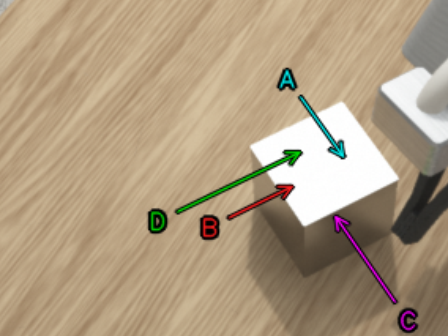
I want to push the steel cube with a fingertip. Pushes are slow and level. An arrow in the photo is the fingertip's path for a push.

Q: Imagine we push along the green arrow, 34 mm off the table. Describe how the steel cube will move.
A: It slides, and turns clockwise by about 60° (seen from above).
